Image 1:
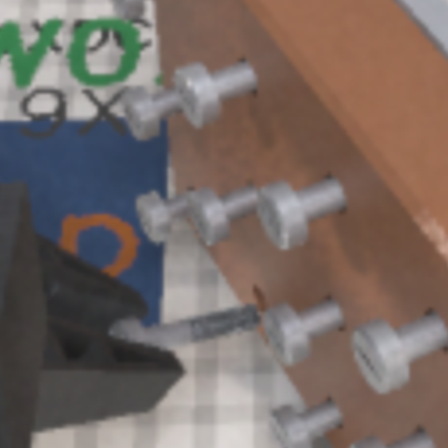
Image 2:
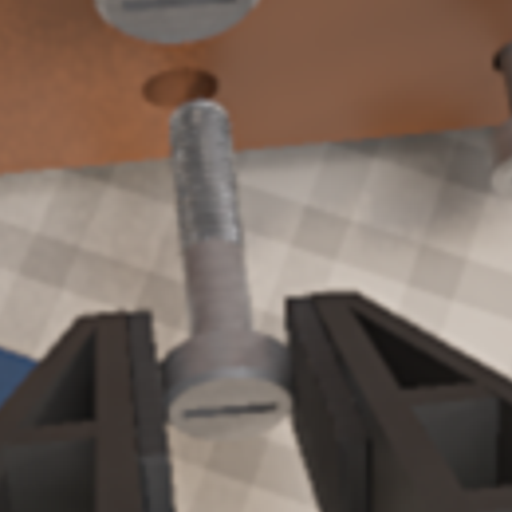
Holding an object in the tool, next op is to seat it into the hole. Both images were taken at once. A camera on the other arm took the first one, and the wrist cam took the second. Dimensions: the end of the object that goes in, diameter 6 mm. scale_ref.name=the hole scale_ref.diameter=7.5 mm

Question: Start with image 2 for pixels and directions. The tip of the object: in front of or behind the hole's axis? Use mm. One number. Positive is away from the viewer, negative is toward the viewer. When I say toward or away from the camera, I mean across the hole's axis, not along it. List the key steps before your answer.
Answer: Image 2: tip at x=198, y=121, hole at x=180, y=88
Image 1: tip at x=254, y=315, hole at x=260, y=300
Let g be the gap along the axis, d the offset away from image 2's camera, and s the offset to the right in image 2
s ≈ 1.4 mm
In image 2 it looks 3.2 mm out along the axis: 0.87 g + 0.5 d = 3.2
In image 1 it looks 2.5 mm across the axis (down is positive): 0.6 d + 0.8 s = 2.5
Solving: g = 2.4 mm, d = 2.3 mm
=> 2.3

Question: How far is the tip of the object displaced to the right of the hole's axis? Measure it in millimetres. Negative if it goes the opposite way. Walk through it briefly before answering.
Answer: Tip at x=198, y=121, hole at x=180, y=88
Gap along the axis ≈ 2.3 mm
Pushed straight in, it lands at x=196, y=99
Its miss has a component of 14.6 px to the right
Scale that way ≈ 10.48 px/mm
Offset = 14.6 / 10.48 = 1.4 mm
=> 1.4

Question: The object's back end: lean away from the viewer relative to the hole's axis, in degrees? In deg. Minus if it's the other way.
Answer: -14
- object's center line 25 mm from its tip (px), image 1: x=151, y=340
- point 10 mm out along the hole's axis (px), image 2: x=190, y=184
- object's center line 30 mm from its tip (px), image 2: x=227, y=385
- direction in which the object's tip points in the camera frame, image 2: [-0.09, -0.84, 0.53]
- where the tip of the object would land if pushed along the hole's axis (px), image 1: x=264, y=311

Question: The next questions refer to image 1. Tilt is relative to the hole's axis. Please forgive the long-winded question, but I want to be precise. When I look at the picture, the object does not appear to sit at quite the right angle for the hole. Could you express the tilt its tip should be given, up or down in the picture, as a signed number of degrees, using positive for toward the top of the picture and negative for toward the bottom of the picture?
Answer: +9°
